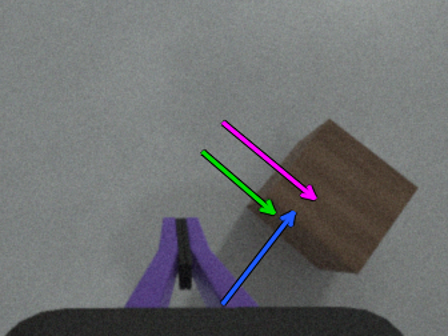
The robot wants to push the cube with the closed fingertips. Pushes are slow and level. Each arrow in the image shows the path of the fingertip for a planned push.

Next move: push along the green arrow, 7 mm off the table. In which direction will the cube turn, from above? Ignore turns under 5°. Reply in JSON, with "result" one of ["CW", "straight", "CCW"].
{"result": "CCW"}
